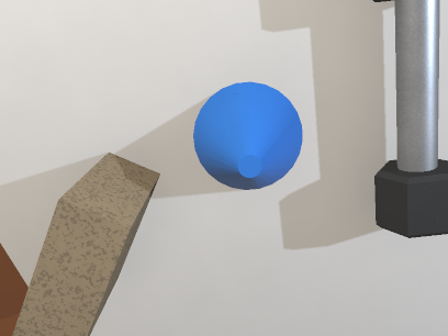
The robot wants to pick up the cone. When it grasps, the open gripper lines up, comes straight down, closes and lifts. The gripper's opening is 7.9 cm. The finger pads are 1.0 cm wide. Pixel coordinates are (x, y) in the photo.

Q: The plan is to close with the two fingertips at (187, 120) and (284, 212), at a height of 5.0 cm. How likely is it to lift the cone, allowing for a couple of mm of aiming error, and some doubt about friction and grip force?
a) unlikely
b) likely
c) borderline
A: c
